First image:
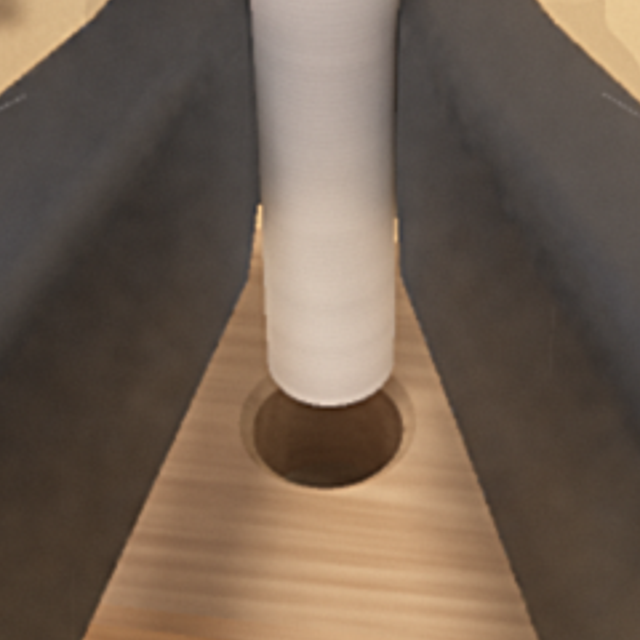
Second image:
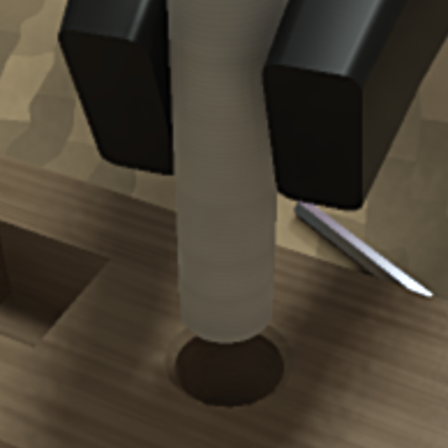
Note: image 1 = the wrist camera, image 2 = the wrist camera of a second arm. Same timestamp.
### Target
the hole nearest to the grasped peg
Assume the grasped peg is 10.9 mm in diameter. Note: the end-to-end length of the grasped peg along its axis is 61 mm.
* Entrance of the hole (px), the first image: [327, 420]
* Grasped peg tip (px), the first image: [331, 357]
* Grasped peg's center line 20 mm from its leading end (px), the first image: [328, 186]
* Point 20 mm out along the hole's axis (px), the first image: [324, 260]
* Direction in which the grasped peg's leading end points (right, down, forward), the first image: [-0.02, 0.78, 0.63]
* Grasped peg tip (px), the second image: [226, 309]
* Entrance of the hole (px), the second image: [229, 360]
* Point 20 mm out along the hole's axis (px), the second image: [229, 233]
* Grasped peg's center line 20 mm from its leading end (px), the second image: [226, 170]
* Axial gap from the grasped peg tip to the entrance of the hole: 8 mm
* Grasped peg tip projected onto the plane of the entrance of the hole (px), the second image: [226, 359]
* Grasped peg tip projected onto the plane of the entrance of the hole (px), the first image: [332, 421]
